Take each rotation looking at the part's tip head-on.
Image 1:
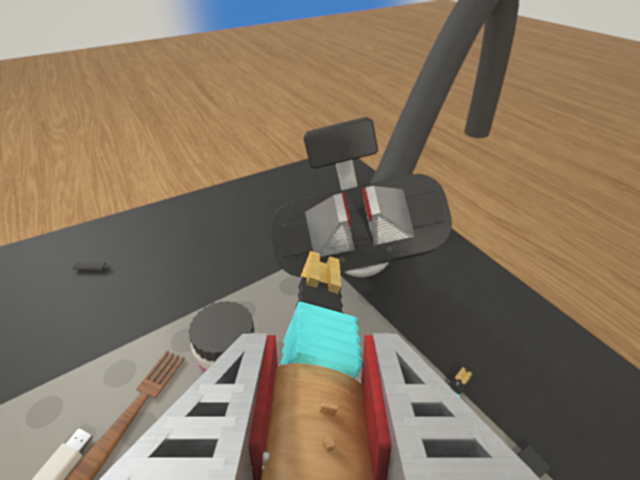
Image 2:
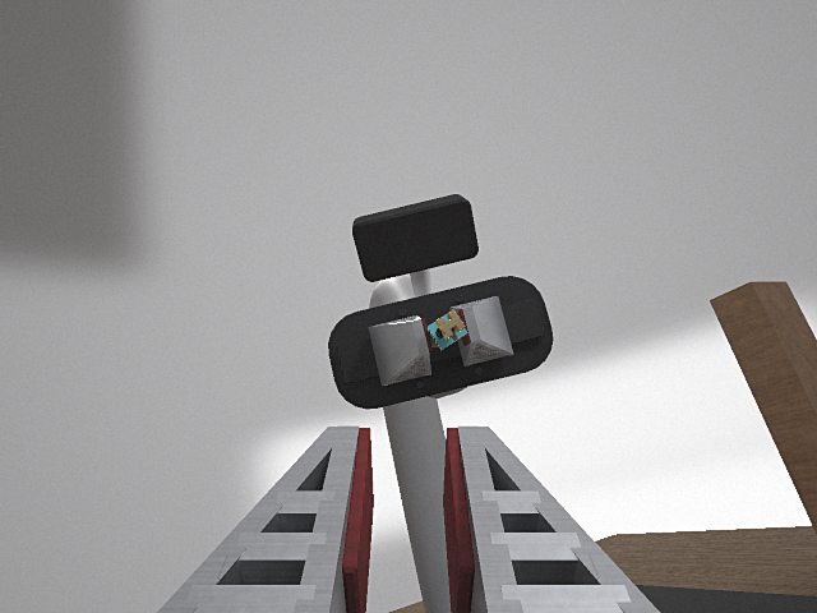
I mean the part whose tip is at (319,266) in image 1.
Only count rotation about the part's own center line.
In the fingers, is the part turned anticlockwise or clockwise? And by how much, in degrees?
anticlockwise, 19 deg
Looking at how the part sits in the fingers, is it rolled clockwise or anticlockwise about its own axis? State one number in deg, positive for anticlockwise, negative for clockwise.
+19
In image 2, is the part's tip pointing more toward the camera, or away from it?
toward
